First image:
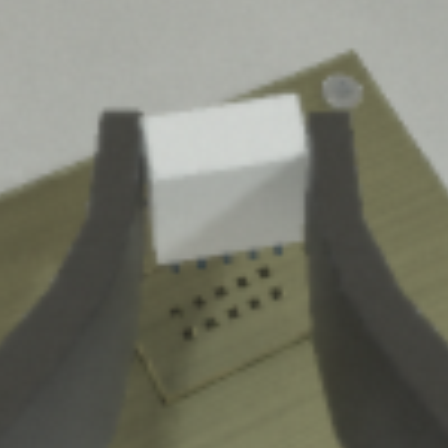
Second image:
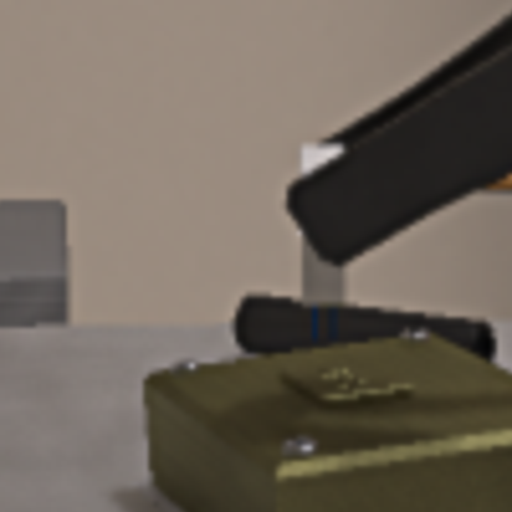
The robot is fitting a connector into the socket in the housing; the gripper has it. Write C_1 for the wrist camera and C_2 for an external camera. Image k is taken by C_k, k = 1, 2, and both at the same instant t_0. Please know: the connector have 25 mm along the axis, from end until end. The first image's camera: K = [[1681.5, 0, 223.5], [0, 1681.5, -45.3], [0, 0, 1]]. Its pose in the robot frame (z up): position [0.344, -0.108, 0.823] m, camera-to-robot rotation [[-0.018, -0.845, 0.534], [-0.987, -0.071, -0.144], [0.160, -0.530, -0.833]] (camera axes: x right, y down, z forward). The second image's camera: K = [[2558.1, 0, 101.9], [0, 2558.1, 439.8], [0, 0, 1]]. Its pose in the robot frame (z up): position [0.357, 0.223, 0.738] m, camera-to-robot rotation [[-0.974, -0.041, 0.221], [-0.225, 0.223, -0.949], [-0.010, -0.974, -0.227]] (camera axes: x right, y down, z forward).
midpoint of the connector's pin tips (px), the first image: [224, 248]
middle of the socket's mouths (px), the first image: [227, 301]
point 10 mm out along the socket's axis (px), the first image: [240, 258]
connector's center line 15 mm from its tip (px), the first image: [224, 183]
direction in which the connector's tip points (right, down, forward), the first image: [0.00, 0.54, 0.84]
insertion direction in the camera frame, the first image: [-0.12, 0.59, 0.80]
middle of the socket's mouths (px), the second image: [343, 377]
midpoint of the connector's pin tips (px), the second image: [324, 327]
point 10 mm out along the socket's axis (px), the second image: [339, 309]
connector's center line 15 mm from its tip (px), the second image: [322, 227]
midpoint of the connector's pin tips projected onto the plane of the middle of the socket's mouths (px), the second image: [327, 379]
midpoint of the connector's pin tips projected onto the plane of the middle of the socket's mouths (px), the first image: [215, 281]
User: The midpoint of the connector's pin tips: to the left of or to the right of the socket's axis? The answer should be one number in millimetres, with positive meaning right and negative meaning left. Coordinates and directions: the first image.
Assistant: -2
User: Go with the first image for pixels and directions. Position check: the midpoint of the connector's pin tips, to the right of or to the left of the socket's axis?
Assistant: left
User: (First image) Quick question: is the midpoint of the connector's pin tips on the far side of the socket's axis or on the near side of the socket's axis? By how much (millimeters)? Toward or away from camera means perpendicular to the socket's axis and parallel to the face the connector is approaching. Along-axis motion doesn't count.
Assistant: 2 mm to the far side
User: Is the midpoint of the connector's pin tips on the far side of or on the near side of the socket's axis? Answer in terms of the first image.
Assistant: far side
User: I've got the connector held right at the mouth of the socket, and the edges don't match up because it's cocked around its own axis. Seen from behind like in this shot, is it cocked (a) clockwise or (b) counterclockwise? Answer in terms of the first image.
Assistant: a
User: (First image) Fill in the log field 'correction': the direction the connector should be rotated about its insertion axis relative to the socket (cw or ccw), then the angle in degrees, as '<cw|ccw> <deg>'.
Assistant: ccw 18.4
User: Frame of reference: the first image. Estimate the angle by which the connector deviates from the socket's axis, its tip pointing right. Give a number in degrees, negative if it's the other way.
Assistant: +5.9
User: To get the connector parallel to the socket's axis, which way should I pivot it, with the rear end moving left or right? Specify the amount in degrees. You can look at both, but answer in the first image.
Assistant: 5.9° right
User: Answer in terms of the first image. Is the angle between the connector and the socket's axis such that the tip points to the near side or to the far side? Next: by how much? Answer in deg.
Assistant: 5.5° to the far side
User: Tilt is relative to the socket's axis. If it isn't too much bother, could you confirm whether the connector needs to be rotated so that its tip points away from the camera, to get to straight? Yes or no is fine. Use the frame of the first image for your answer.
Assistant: No
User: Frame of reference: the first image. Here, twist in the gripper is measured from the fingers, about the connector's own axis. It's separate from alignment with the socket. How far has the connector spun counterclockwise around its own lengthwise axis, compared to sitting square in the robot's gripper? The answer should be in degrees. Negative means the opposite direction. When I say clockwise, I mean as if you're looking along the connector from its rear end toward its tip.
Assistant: +10.3
